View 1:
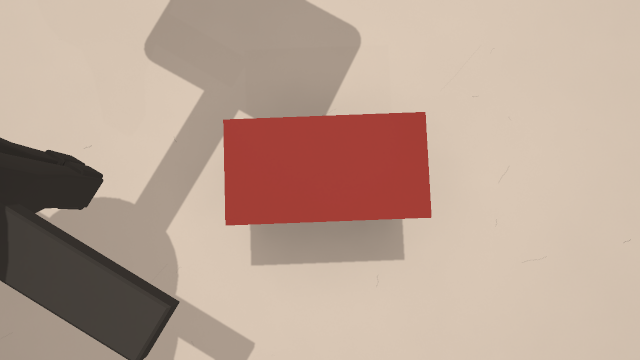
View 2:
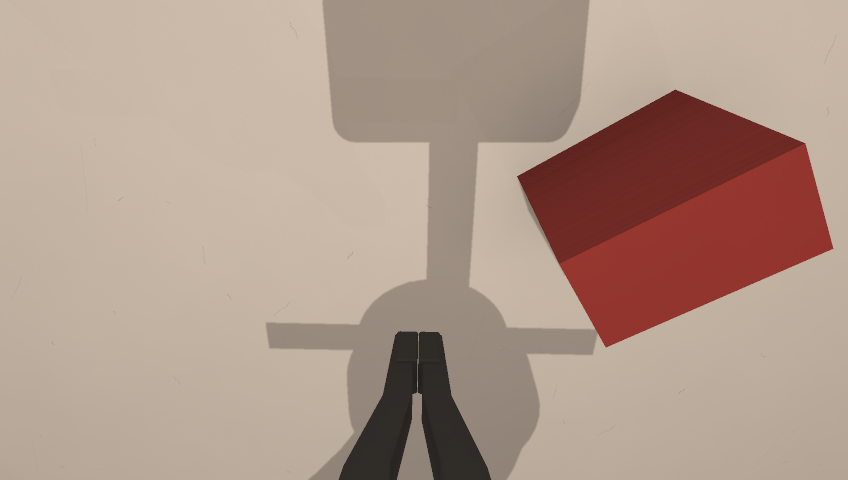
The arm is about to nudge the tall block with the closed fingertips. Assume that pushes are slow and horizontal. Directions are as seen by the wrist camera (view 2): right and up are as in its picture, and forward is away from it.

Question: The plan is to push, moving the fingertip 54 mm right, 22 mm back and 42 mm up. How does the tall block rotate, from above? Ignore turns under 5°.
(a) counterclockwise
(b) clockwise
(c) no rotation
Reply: b

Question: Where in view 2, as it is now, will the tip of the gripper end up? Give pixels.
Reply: (602, 219)

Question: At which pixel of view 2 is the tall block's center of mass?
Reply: (644, 205)

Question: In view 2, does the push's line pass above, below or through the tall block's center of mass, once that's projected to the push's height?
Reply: Above it

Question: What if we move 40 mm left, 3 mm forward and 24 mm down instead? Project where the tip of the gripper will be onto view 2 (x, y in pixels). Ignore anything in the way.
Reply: (300, 417)

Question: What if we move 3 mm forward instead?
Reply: (418, 345)

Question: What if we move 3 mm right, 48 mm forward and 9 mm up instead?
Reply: (425, 303)

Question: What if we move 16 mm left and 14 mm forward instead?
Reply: (375, 339)

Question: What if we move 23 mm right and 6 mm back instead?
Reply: (490, 351)

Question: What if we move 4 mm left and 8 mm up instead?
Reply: (407, 324)

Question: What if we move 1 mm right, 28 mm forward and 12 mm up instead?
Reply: (421, 301)
